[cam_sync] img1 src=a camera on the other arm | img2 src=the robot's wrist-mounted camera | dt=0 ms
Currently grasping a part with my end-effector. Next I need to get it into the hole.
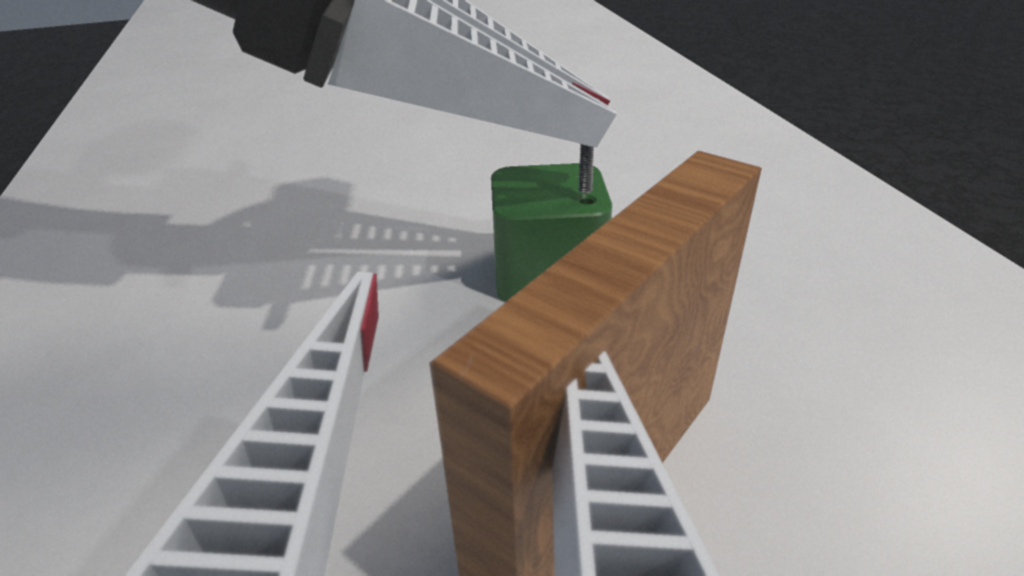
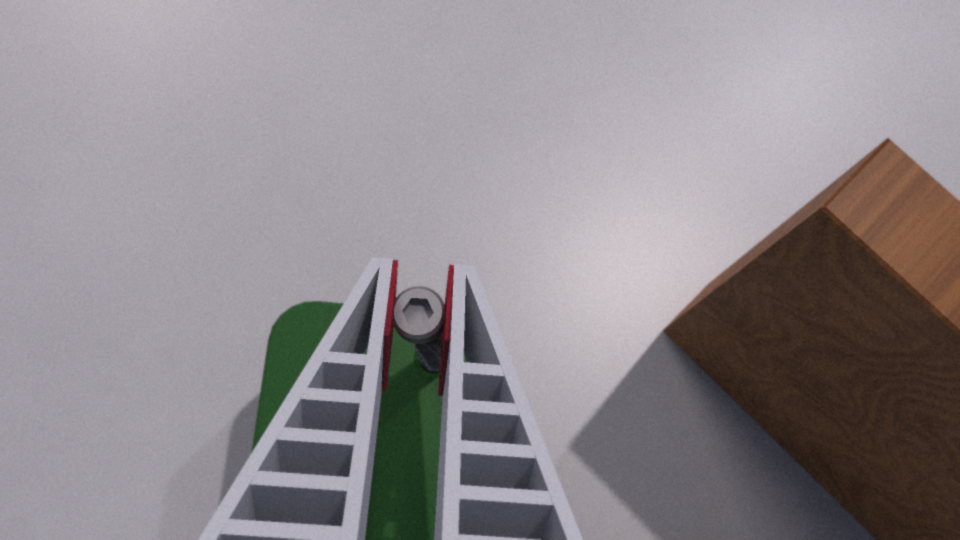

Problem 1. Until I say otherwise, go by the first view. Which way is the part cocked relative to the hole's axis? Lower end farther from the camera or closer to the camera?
closer
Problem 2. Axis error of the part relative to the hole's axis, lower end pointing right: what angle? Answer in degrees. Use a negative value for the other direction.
1
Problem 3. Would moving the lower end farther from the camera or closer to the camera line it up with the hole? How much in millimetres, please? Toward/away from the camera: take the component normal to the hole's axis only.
0 mm
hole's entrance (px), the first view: [586, 199]
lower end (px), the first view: [585, 190]
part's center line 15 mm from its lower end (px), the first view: [586, 156]
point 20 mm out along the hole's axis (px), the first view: [588, 155]
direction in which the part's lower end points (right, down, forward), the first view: [0.03, 0.86, 0.51]
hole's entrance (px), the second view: [434, 358]
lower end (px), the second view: [434, 357]
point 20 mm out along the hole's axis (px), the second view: [437, 338]
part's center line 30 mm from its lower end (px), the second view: [421, 322]
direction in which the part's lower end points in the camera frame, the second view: [0.03, 0.30, 0.95]
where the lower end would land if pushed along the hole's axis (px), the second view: [433, 361]
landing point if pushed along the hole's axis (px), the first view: [584, 199]
